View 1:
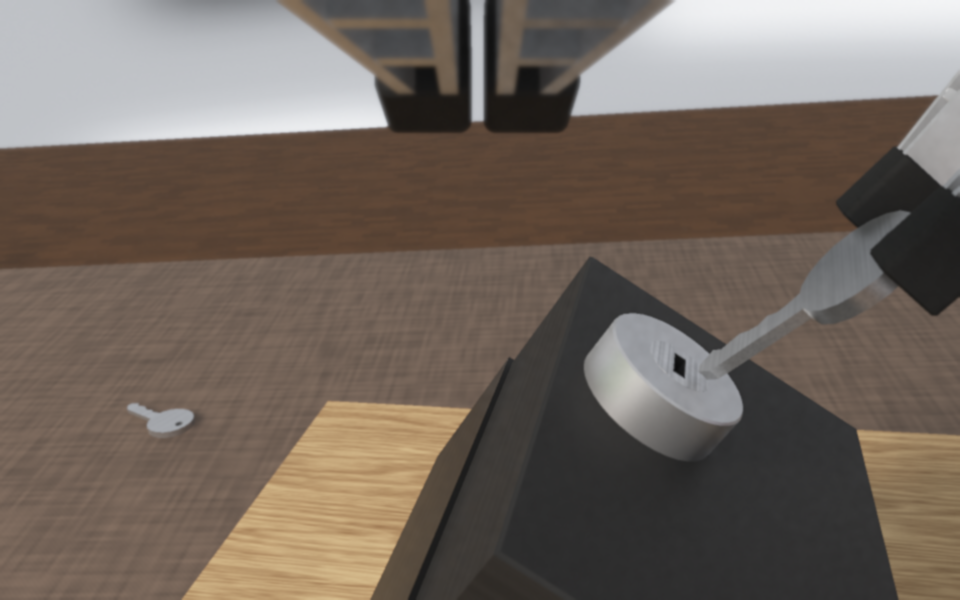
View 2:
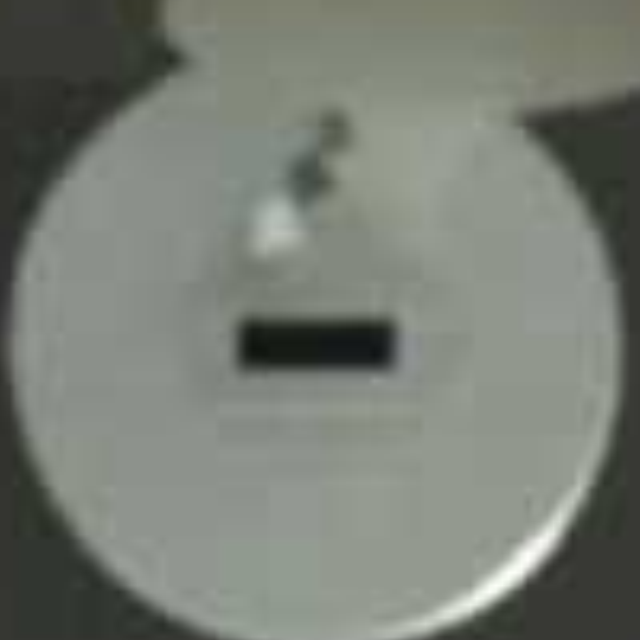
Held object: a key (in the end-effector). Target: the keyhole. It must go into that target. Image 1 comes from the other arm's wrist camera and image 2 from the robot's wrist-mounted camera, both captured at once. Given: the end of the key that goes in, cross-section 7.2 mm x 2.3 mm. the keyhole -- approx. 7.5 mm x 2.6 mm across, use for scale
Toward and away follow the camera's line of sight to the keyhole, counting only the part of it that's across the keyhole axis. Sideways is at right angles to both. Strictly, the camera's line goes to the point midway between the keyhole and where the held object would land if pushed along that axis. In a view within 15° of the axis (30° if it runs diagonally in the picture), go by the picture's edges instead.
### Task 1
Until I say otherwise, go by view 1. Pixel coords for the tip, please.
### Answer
[703, 372]
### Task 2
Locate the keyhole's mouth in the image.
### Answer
[679, 365]
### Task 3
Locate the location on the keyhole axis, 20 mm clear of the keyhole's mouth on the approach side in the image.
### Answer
[747, 285]
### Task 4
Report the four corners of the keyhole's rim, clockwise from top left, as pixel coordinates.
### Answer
[674, 352], [685, 360], [684, 379], [672, 371]
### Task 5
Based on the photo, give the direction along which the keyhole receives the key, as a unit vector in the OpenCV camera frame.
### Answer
[-0.50, 0.74, 0.46]
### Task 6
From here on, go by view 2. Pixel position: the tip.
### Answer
[318, 253]
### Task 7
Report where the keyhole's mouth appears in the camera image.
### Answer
[317, 345]
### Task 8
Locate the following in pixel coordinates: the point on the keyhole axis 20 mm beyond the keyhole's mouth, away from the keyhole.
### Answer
[338, 313]
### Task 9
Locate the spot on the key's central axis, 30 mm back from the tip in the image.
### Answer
[443, 9]
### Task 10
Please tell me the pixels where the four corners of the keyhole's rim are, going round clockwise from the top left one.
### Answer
[237, 317], [397, 317], [397, 372], [238, 372]
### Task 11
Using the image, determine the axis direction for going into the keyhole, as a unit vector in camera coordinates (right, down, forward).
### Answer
[-0.09, -0.03, 1.00]
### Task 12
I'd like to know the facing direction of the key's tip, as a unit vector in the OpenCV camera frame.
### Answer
[-0.20, 0.19, 0.96]
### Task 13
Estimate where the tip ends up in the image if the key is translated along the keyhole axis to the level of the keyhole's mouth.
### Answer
[317, 255]
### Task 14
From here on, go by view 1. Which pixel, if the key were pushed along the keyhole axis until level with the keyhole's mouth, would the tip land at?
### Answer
[698, 377]
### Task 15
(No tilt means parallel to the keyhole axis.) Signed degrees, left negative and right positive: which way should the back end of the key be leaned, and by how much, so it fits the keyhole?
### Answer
-14°
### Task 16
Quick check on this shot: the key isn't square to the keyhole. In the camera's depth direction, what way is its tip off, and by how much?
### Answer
Away from the camera, 3°
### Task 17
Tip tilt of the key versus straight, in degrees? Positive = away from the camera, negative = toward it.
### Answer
+3°
